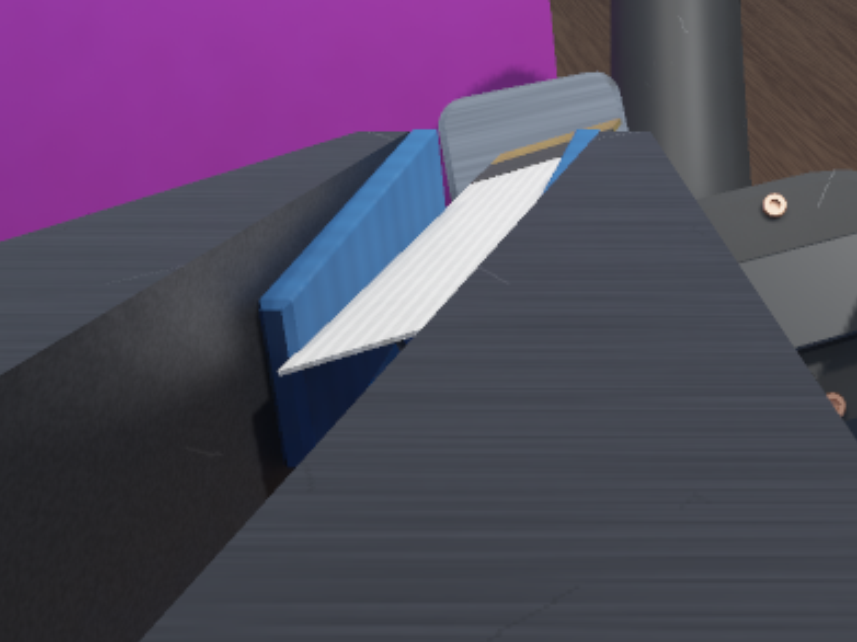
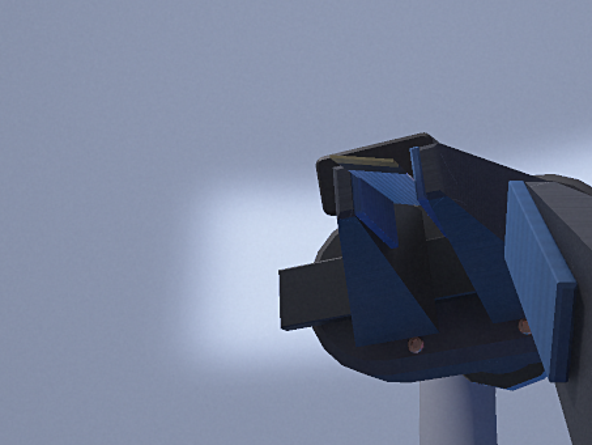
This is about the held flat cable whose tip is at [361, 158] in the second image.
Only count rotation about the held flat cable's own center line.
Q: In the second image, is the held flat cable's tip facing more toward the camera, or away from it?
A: toward

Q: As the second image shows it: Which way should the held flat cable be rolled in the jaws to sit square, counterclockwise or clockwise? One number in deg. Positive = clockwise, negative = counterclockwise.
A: -17
